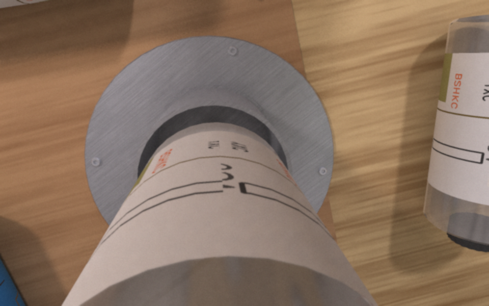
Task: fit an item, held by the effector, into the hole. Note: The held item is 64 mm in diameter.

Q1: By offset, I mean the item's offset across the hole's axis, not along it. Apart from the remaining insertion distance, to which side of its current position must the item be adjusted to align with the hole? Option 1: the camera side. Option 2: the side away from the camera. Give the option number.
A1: 1
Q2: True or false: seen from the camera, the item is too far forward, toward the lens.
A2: False
